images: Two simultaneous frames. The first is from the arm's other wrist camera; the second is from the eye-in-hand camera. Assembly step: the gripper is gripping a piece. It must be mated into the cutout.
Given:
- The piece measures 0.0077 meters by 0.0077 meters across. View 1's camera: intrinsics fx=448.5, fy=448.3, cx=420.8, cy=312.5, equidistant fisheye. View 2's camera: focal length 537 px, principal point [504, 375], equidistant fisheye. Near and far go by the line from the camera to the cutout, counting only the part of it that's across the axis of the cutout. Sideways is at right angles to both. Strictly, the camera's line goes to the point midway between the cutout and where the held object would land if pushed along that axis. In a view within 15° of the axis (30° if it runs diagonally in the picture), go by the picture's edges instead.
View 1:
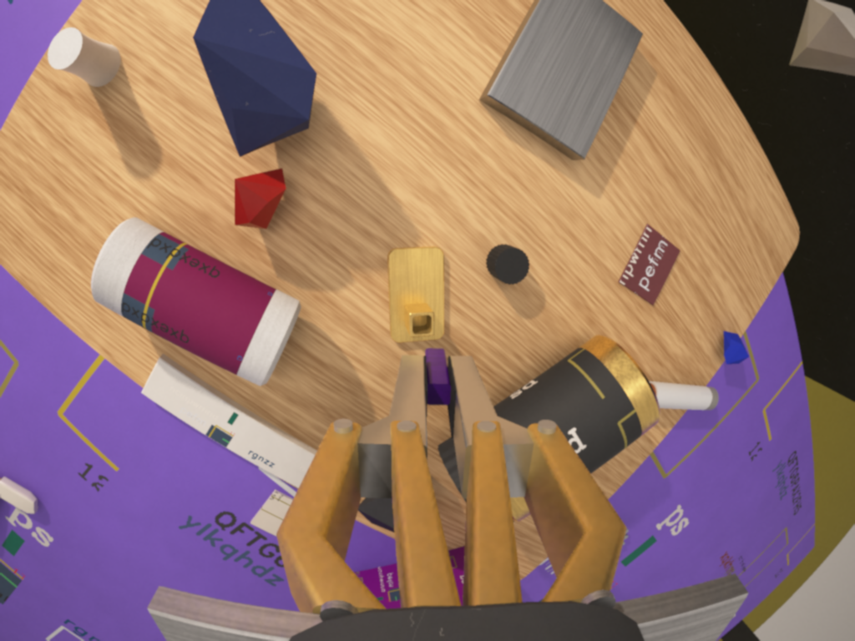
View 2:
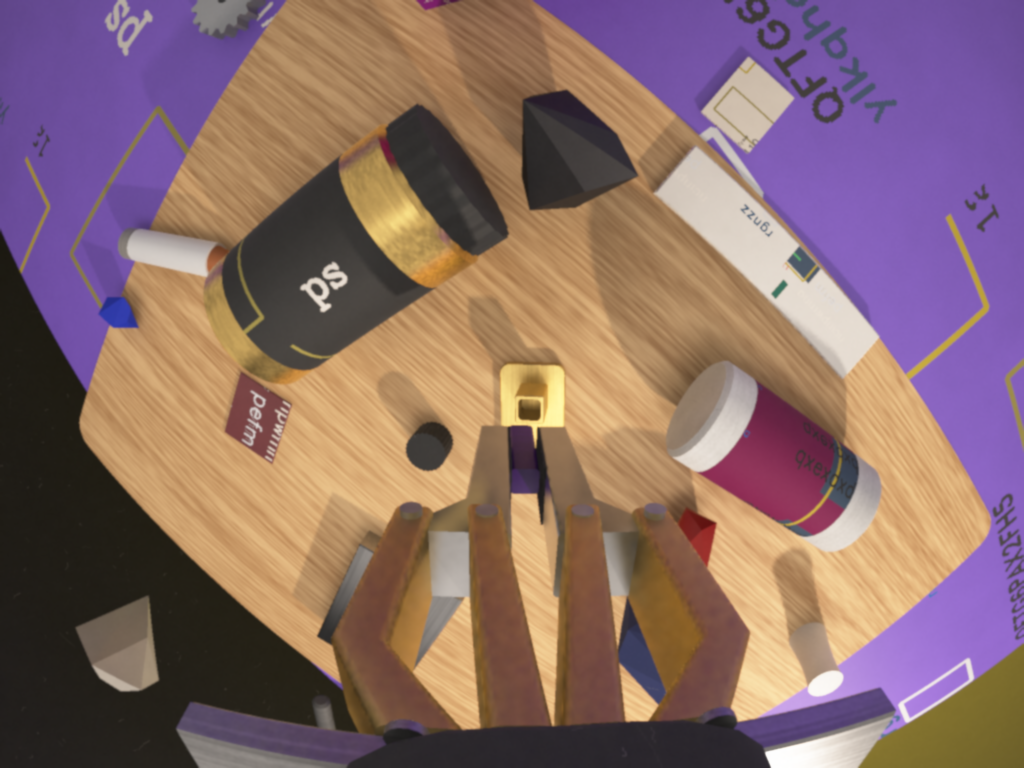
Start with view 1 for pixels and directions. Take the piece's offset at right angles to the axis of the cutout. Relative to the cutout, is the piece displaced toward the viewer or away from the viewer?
Away from the viewer

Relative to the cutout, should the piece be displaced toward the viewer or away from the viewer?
Toward the viewer

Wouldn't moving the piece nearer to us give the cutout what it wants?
Yes

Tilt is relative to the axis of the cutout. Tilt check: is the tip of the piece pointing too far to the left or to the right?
right

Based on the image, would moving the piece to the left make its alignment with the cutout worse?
Yes

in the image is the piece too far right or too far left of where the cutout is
too far left

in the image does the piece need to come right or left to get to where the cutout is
right
